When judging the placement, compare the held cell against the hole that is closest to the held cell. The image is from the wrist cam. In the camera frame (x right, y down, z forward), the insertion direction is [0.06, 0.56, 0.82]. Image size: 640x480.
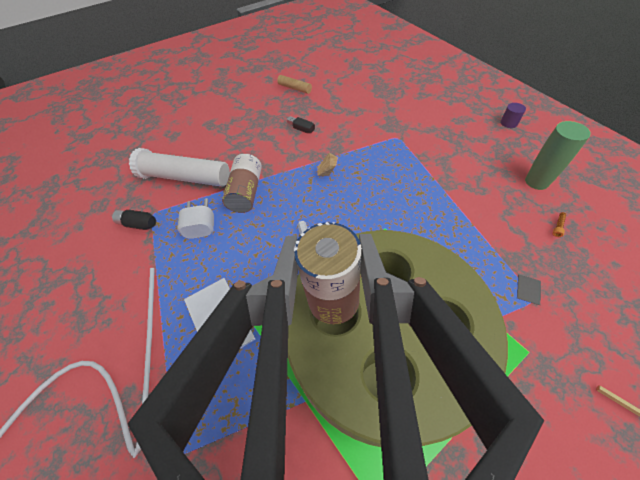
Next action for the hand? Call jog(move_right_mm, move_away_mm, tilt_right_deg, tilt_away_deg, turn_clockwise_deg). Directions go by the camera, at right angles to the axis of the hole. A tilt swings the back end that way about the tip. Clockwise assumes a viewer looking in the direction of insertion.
jog(0.8, 3.6, 2, 0, 0)
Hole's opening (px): (335, 311)
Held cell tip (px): (333, 299)
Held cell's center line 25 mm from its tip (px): (331, 282)
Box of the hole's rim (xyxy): [312, 289, 358, 333]
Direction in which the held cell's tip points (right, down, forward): [0.09, 0.56, 0.82]
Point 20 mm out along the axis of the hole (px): (334, 299)
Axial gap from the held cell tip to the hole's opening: 2.9 cm
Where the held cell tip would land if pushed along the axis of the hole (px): (334, 315)
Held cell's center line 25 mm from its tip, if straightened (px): (332, 282)
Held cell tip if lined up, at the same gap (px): (334, 294)
